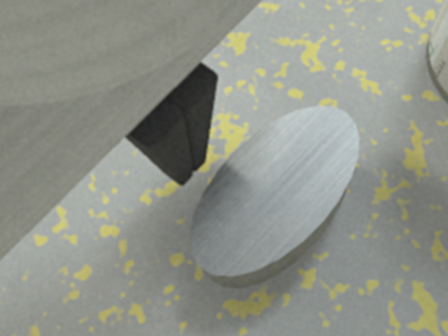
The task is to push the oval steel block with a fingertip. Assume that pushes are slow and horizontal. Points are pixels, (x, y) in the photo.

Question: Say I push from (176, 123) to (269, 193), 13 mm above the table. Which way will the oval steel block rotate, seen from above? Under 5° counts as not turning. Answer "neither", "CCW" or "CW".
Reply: neither
